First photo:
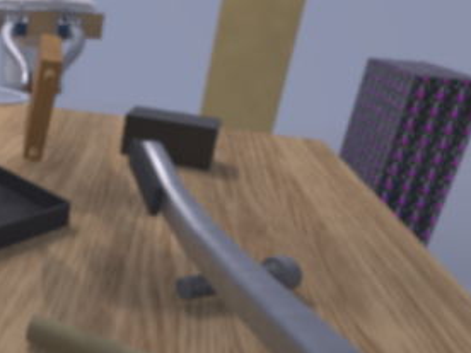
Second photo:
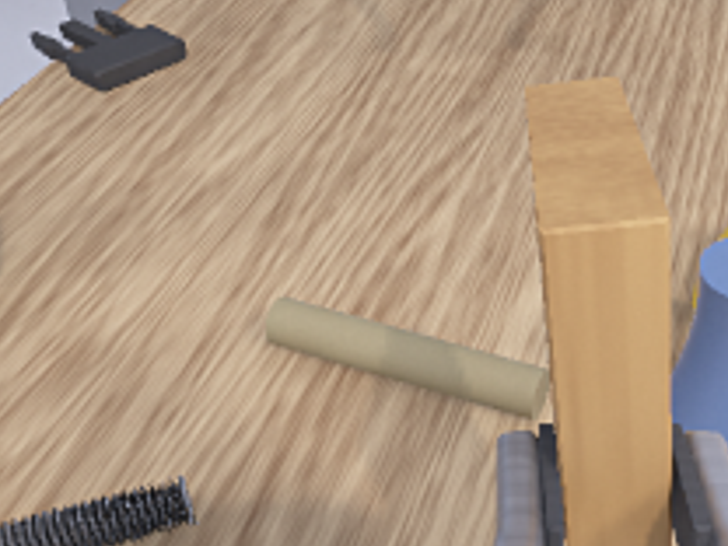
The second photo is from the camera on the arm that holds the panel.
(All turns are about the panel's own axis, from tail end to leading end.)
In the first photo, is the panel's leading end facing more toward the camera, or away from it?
toward

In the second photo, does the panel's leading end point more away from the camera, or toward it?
away

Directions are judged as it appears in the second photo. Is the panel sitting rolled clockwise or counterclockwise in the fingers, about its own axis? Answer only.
counterclockwise

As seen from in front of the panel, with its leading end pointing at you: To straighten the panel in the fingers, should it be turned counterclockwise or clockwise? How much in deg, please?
counterclockwise, 6.1°
